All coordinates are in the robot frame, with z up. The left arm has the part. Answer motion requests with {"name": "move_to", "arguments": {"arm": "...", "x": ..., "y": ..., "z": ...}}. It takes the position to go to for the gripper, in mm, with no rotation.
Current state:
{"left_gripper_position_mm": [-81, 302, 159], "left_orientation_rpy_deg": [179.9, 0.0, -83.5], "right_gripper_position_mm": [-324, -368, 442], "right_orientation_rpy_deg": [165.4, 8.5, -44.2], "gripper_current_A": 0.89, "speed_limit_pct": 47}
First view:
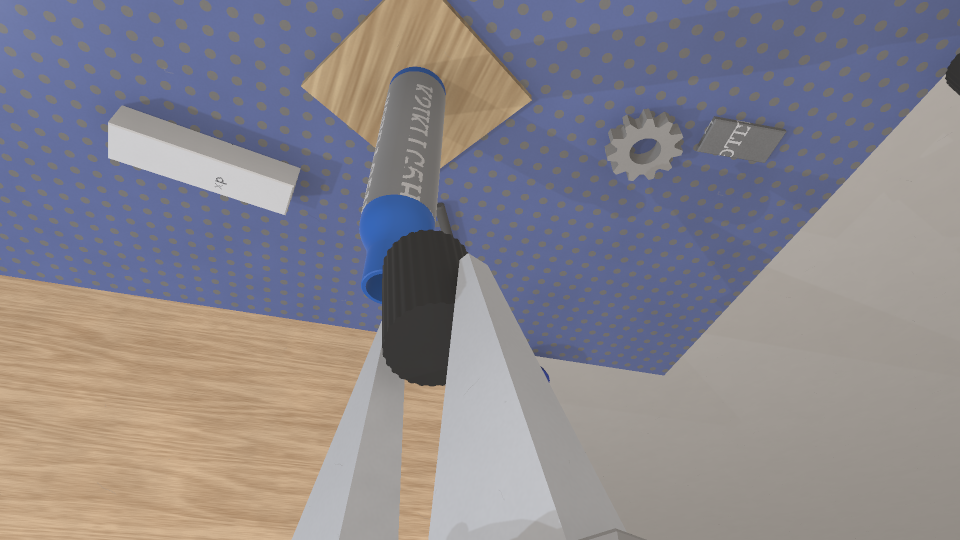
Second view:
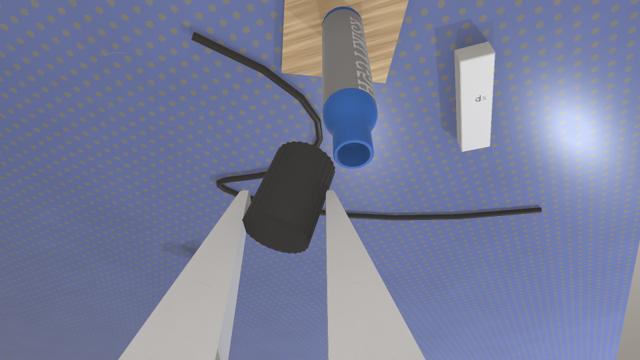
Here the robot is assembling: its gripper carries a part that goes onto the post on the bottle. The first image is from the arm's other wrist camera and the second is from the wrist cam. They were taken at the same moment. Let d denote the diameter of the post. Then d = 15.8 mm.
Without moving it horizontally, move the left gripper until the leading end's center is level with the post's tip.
{"name": "move_to", "arguments": {"arm": "left", "x": -81, "y": 302, "z": 154}}
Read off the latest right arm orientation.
[165.4, 8.5, -44.2]
